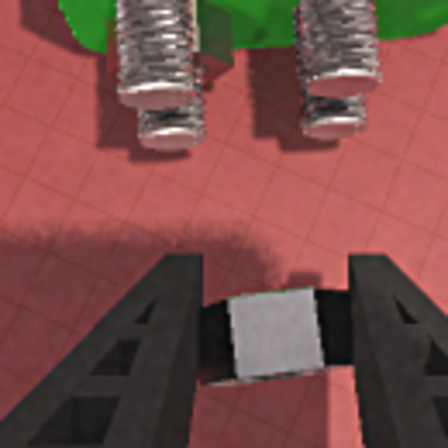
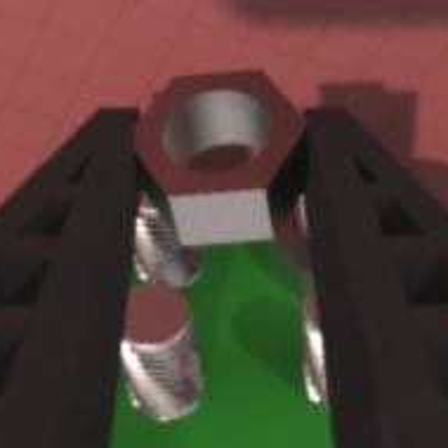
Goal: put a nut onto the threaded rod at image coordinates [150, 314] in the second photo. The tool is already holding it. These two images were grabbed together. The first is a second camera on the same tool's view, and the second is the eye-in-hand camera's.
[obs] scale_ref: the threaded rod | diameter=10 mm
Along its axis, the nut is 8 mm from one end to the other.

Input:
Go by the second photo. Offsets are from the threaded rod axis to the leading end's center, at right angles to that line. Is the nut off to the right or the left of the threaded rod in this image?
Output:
The right
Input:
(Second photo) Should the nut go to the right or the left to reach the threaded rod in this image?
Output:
The left
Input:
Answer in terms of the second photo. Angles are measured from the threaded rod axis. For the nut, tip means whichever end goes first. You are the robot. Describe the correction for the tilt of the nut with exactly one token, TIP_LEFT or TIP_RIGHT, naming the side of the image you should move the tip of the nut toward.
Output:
TIP_LEFT
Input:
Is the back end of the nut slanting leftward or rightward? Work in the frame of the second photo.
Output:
It slants leftward.
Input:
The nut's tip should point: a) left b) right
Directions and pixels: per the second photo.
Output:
a
